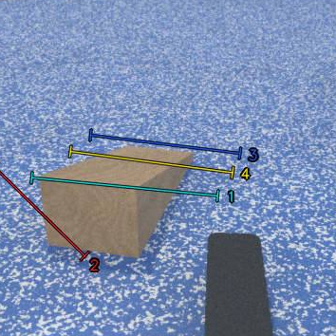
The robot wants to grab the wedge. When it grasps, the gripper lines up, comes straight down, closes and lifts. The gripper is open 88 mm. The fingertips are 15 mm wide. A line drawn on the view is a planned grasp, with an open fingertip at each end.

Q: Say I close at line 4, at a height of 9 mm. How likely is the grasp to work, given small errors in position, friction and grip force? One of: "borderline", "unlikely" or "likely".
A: likely
